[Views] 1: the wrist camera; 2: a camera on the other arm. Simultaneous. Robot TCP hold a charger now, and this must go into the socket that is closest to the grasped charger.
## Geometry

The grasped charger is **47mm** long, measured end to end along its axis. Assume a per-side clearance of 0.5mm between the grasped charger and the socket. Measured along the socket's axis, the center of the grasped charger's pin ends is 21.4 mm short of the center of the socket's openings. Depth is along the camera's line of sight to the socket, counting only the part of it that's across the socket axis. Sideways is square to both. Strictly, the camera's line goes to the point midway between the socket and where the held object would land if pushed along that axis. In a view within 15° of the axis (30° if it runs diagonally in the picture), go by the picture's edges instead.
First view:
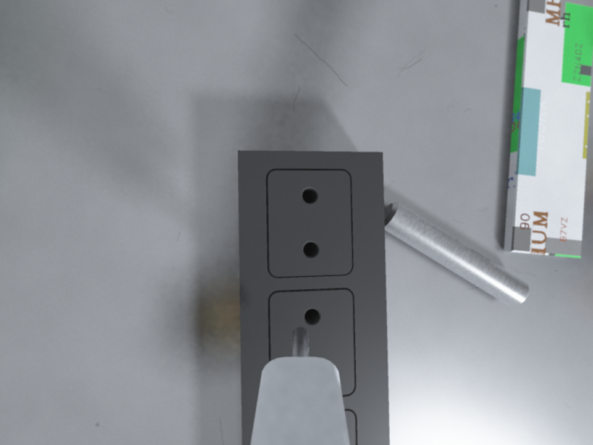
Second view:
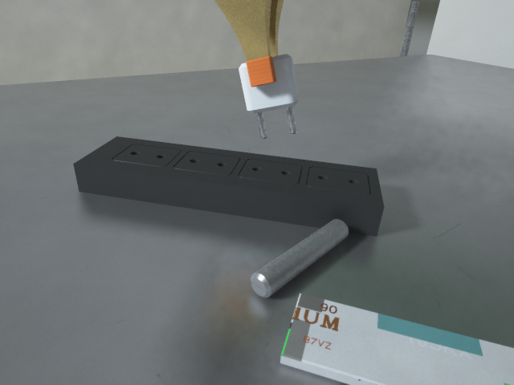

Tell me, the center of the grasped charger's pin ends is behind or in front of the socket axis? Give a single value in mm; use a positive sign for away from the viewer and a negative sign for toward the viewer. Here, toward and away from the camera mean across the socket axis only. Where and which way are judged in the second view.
7
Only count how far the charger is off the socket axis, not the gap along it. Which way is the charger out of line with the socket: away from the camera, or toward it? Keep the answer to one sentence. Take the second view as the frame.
It is out of line away from the camera.
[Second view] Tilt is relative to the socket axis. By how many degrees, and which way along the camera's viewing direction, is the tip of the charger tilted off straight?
9.9° toward the camera
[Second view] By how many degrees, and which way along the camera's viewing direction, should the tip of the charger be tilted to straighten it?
9.9° away from the camera
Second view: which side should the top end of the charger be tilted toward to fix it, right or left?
right
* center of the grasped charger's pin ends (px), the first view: [300, 362]
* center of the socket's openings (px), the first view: [312, 343]
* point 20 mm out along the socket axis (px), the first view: [324, 366]
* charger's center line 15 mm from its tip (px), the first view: [300, 401]
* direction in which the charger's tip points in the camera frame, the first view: [0.00, -0.25, 0.97]
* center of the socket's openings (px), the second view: [271, 170]
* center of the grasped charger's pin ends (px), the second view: [278, 135]
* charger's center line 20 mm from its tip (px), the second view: [272, 104]
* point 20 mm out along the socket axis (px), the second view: [273, 141]
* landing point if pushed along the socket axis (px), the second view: [276, 166]
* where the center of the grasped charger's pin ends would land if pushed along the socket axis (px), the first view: [292, 339]
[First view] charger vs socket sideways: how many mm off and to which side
6 mm, left
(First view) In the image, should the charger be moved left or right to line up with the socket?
Right
